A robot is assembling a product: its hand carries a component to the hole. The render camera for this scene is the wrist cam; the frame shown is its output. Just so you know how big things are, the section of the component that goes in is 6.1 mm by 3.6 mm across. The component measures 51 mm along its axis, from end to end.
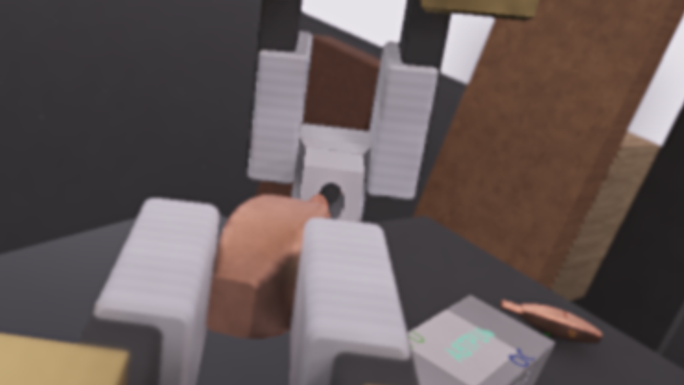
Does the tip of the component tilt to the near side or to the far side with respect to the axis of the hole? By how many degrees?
8 degrees to the far side
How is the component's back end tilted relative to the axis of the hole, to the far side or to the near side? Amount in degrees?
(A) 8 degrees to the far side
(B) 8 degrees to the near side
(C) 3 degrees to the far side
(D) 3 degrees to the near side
B
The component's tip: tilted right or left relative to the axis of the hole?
right
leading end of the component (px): (316, 212)
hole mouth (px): (329, 204)
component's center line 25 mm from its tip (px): (284, 248)
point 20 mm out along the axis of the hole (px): (328, 249)
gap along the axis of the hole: 5.2 mm
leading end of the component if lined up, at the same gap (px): (329, 214)
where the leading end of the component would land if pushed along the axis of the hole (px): (317, 202)
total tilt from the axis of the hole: 12 degrees
